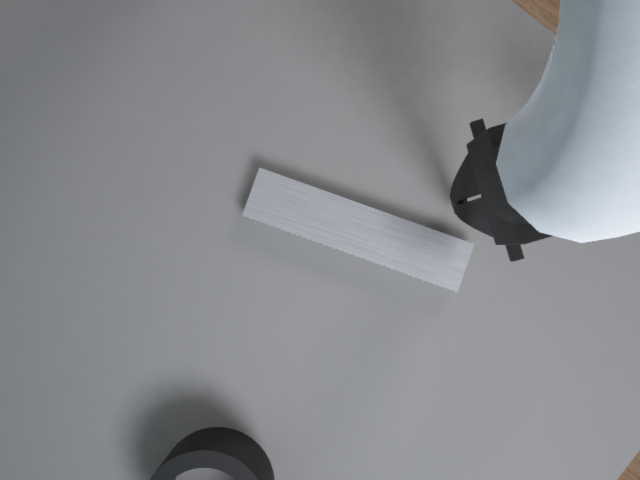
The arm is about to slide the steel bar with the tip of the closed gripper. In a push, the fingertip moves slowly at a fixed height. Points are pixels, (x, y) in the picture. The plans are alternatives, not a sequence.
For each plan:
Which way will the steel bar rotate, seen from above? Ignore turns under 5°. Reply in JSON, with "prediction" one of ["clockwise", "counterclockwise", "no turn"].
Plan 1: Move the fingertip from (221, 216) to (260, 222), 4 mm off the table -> {"prediction": "no turn"}
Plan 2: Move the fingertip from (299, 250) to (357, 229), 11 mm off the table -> {"prediction": "clockwise"}
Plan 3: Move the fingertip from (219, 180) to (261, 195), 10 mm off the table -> {"prediction": "no turn"}
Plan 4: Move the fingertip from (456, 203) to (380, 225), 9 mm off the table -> {"prediction": "clockwise"}
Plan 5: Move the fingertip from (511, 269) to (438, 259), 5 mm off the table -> {"prediction": "no turn"}
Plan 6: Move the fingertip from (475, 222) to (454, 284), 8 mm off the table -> {"prediction": "clockwise"}
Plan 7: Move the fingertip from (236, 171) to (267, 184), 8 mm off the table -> {"prediction": "no turn"}
